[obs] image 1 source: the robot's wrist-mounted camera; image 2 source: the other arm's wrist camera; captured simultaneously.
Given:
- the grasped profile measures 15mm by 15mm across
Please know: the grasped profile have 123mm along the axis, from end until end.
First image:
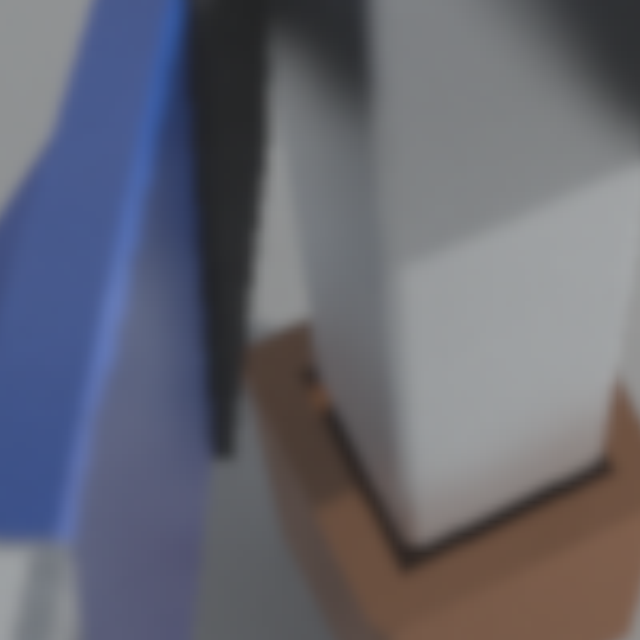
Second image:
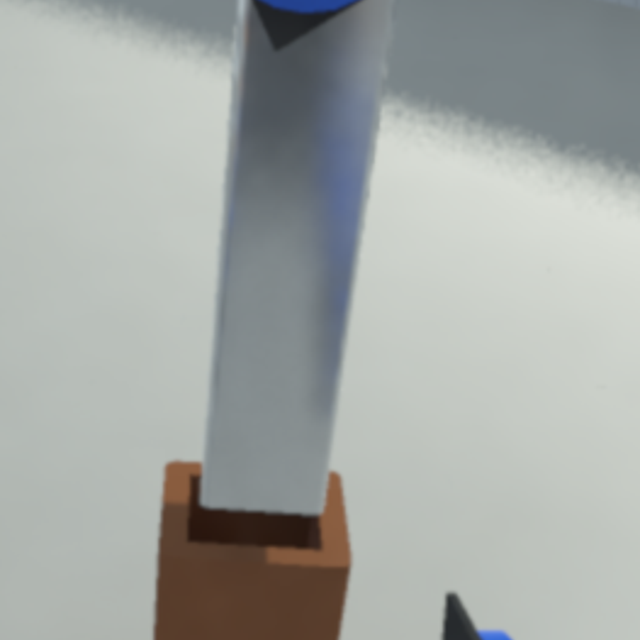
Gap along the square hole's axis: 5 mm
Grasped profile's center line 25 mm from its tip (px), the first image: [458, 286]
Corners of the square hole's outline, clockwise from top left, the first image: [297, 371], [507, 273], [616, 472], [401, 575]
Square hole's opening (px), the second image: [253, 511]
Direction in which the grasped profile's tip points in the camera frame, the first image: [0.00, 0.51, 0.86]
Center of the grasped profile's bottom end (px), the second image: [261, 479]
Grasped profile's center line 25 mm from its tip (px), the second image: [282, 287]
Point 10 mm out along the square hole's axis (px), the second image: [261, 440]
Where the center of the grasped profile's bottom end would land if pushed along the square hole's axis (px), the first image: [459, 428]
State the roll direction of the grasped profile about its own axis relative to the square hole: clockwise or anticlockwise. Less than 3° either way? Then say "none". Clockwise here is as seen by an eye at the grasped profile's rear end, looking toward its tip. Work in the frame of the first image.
none
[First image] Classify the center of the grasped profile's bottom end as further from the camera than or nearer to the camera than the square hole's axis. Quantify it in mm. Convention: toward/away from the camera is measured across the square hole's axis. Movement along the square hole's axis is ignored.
0 mm
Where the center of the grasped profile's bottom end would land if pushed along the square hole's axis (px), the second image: [257, 511]
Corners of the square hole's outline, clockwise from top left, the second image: [190, 474], [316, 482], [322, 550], [186, 542]
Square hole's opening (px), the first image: [455, 422]
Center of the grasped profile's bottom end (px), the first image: [459, 408]
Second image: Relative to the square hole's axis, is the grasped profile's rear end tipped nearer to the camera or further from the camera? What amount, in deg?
0°
